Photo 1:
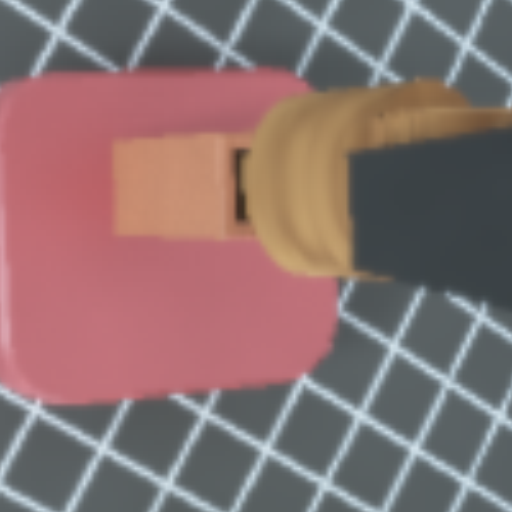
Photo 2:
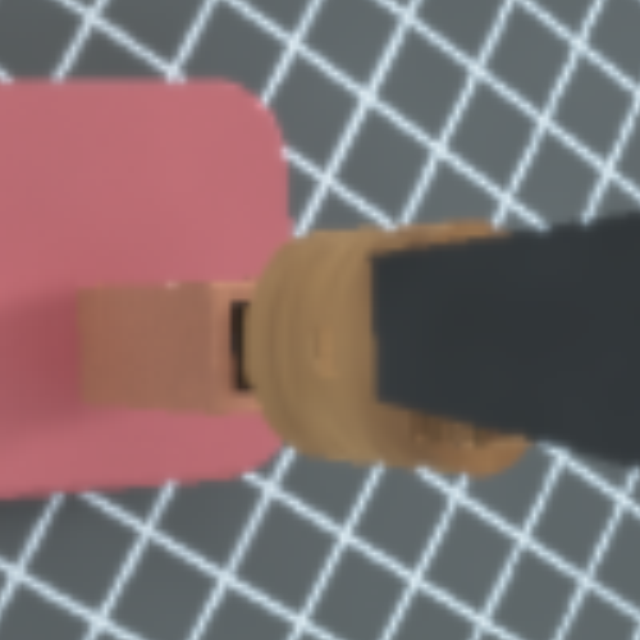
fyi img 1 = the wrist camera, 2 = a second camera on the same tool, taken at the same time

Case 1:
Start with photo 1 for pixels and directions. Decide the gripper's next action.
It's lined up and straight, so slide it straight in.
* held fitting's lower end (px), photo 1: (262, 185)
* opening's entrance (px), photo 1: (259, 184)
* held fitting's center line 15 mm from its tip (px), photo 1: (332, 183)
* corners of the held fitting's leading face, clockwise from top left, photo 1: (241, 155), (279, 153), (282, 215), (244, 217)
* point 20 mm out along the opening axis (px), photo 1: (354, 182)
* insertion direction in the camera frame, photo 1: [-0.33, 0.00, 0.94]
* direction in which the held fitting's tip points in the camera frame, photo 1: [-0.33, 0.00, 0.94]
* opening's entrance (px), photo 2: (262, 345)
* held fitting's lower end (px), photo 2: (266, 344)
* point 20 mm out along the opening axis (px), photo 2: (382, 347)
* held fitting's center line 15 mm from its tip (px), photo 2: (353, 346)
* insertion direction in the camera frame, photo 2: [-0.34, 0.00, 0.94]
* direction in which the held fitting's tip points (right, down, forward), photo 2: [-0.33, 0.00, 0.94]
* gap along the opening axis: 1 mm
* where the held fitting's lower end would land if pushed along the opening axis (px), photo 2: (262, 344)
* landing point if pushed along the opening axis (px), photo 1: (259, 185)
